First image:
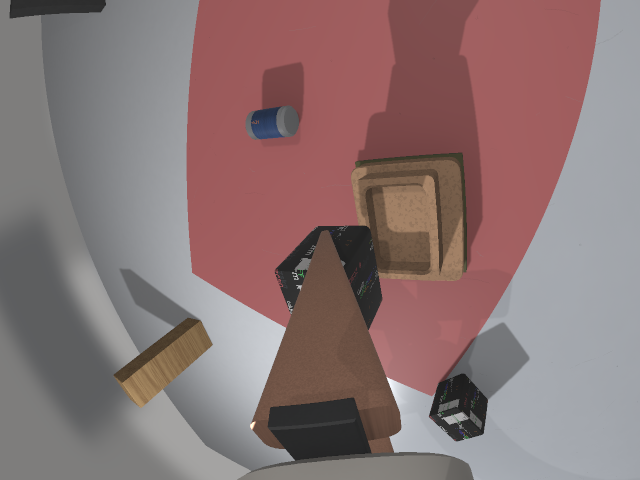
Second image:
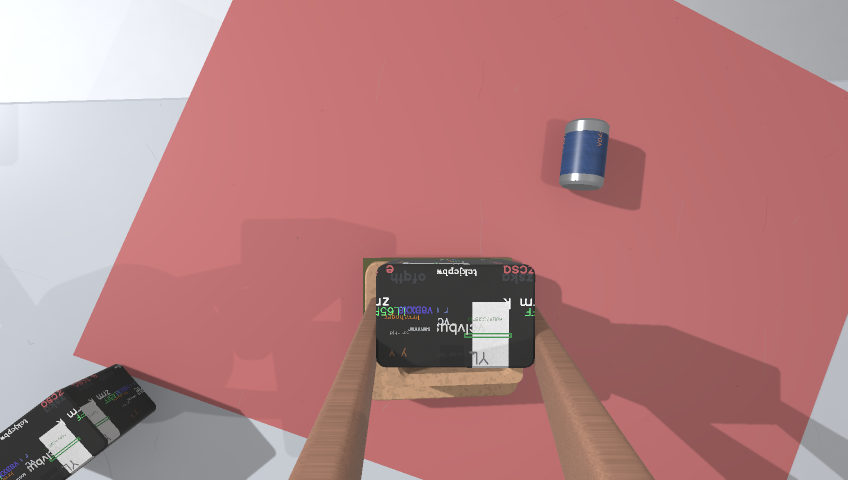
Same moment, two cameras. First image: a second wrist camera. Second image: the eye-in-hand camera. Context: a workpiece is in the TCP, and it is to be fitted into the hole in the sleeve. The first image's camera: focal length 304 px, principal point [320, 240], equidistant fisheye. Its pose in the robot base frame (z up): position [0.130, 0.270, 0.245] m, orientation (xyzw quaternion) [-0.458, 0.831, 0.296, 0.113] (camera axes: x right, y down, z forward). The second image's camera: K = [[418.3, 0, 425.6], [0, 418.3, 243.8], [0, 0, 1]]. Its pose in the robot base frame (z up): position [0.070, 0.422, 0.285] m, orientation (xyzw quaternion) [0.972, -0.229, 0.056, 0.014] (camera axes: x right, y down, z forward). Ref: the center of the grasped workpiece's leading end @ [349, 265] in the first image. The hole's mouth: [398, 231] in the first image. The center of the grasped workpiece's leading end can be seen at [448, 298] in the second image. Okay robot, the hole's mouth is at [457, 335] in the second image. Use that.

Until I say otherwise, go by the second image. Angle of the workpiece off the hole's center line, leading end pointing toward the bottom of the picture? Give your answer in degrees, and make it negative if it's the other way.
0

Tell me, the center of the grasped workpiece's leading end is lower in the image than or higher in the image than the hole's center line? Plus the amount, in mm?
26 mm higher

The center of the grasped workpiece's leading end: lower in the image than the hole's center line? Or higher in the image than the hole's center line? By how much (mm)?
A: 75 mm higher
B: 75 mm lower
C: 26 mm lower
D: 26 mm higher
D

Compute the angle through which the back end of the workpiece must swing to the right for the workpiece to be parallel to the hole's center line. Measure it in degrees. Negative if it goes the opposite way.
+7

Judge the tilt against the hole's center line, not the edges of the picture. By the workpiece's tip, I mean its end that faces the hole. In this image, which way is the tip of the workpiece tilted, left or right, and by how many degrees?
Right, 7 degrees
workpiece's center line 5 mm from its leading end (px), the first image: [347, 269]
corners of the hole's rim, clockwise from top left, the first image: [363, 188], [424, 185], [430, 272], [374, 270]
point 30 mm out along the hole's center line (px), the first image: [386, 249]
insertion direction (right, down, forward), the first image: [0.46, -0.39, 0.80]
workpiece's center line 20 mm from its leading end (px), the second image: [451, 304]
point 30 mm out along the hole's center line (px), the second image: [468, 348]
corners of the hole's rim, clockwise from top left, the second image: [401, 297], [512, 296], [511, 371], [400, 375]
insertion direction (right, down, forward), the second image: [-0.12, 0.00, 0.99]
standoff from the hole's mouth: 33 mm
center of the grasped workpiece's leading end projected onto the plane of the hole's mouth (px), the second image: [438, 290]
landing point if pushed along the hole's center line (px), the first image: [366, 244]

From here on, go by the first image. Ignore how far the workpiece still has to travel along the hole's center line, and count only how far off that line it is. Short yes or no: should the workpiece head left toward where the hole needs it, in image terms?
No

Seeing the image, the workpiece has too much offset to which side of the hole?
The left

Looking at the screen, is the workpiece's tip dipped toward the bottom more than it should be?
No
